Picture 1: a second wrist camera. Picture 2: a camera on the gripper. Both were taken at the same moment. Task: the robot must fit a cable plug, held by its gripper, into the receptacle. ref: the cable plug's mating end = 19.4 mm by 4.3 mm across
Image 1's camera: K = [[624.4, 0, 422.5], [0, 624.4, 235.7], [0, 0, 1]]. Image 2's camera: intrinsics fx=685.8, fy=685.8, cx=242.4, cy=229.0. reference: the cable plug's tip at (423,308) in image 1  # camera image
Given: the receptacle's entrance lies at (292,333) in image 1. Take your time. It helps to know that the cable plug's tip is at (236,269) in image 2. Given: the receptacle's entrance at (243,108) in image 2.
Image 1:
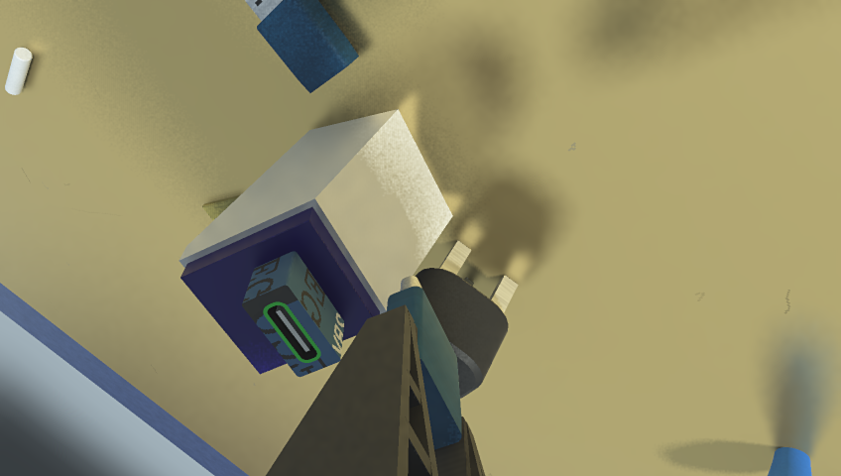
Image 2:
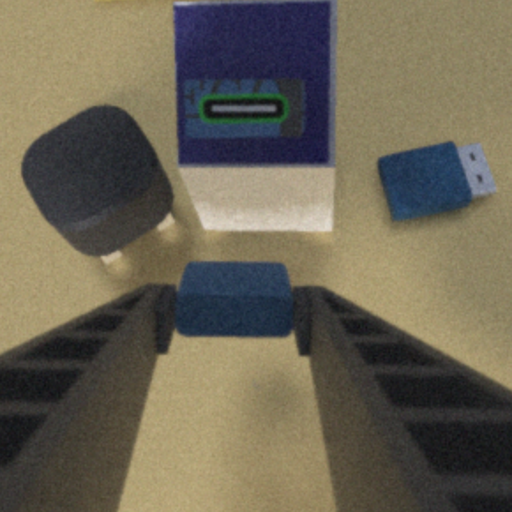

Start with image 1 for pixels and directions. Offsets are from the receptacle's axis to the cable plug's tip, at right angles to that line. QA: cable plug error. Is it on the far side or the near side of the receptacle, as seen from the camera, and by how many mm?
Near side, 19 mm
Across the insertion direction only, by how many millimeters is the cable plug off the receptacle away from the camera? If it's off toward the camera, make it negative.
-19 mm
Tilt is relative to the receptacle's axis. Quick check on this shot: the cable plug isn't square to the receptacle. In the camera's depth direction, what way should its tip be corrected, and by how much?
Toward the camera, 6°
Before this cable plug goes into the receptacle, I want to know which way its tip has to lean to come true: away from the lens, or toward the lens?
Toward the lens
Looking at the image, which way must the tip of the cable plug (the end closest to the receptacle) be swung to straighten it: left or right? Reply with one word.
left
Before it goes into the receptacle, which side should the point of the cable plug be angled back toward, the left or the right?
It should be angled back toward the left.
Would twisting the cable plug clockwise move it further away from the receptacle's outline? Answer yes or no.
Yes
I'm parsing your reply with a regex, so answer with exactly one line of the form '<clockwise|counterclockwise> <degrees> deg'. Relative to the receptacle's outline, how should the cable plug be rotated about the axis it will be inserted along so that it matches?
counterclockwise 2 deg
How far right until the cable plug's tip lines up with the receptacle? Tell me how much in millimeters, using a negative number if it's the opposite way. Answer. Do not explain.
-33
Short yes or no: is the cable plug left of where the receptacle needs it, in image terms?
No
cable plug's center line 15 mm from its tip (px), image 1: (423,343)
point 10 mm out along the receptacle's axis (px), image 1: (287,358)
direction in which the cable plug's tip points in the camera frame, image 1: [0.00, -0.42, 0.91]
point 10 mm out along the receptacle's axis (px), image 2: (238,109)
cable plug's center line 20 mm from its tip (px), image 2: (235,293)
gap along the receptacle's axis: 11 mm
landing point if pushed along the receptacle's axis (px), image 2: (241,258)
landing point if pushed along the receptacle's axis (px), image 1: (421,283)
